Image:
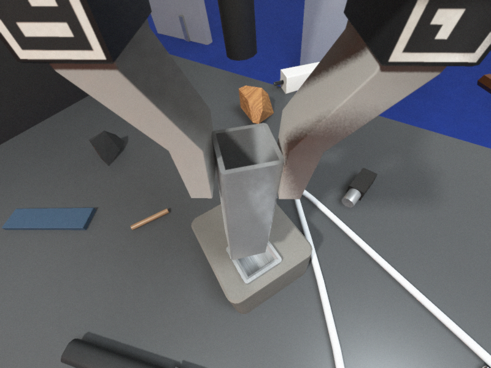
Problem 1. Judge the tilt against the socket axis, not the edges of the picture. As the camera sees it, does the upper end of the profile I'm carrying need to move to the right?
No
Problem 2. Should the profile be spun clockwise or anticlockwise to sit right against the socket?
anticlockwise
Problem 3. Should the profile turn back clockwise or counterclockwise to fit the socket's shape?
counterclockwise
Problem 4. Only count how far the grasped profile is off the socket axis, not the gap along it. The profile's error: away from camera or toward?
Toward the camera.
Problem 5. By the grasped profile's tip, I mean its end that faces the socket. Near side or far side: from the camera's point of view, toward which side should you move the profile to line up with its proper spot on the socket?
Far side
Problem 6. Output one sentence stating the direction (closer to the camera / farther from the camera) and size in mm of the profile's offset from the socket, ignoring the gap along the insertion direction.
The profile is 1 mm closer to the camera.
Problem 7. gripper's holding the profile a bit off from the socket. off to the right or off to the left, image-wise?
to the left
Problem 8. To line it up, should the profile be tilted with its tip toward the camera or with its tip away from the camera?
Tilt it 2° with its tip toward the camera.
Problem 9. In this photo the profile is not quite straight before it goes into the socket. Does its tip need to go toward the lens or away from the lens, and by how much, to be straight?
Toward the lens, 2°
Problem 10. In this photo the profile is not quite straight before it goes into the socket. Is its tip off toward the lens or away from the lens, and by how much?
Away from the lens, 2°
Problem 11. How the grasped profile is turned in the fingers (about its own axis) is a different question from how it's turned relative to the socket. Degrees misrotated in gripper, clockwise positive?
-15°
